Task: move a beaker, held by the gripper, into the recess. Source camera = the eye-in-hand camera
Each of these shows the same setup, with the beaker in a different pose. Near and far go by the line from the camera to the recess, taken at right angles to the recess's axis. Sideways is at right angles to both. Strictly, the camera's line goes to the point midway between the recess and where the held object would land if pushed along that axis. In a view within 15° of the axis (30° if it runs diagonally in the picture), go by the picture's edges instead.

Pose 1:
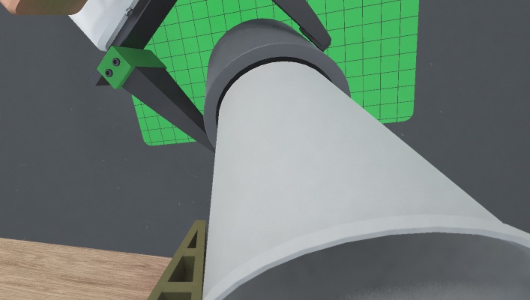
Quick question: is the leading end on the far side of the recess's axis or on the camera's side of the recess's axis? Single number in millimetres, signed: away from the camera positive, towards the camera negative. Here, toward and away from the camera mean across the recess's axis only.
0

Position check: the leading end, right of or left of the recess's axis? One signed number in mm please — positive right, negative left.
0

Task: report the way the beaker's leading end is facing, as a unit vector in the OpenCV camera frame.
[0.00, -0.49, 0.87]

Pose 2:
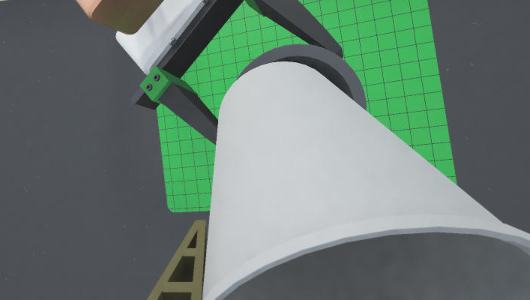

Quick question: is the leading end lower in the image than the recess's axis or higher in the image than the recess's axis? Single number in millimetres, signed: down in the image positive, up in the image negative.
1

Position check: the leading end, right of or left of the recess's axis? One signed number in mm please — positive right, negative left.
-10

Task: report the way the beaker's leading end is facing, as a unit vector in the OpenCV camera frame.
[0.00, -0.49, 0.87]

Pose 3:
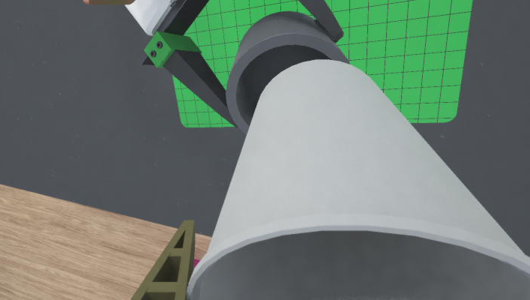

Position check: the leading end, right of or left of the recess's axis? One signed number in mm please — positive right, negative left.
11

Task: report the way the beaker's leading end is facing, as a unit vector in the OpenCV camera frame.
[0.22, -0.50, 0.84]

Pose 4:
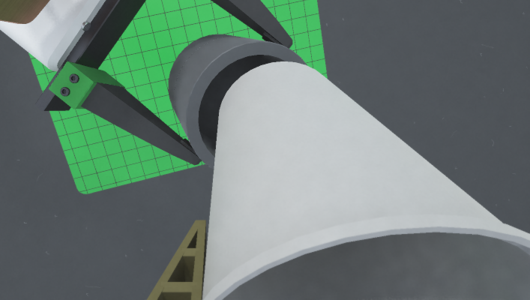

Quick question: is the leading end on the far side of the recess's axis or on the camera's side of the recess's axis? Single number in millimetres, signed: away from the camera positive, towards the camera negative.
5

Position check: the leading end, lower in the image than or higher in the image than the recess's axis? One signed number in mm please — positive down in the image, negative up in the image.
-4

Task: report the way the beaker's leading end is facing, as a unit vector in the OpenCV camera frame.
[0.00, -0.49, 0.87]

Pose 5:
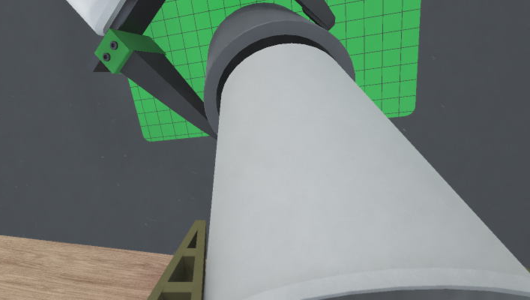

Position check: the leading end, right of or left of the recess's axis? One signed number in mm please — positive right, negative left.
1

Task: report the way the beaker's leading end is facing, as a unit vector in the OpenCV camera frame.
[0.01, -0.61, 0.79]

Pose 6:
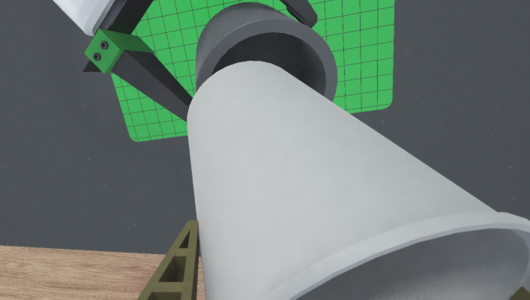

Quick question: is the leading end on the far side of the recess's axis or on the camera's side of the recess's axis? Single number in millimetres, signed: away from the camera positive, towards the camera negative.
2

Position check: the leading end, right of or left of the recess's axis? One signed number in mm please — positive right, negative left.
-13

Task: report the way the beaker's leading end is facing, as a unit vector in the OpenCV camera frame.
[-0.19, -0.49, 0.85]

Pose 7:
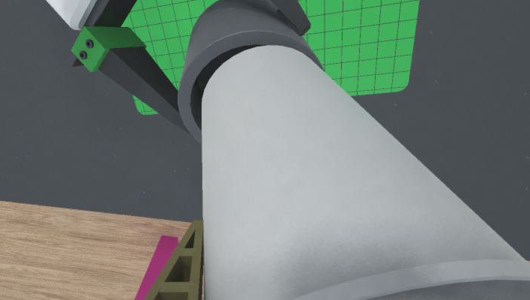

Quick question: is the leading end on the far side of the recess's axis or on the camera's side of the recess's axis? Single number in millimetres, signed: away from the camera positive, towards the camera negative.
-2

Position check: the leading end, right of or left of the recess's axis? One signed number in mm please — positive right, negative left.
5

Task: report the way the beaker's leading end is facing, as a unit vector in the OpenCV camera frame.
[-0.10, -0.60, 0.79]
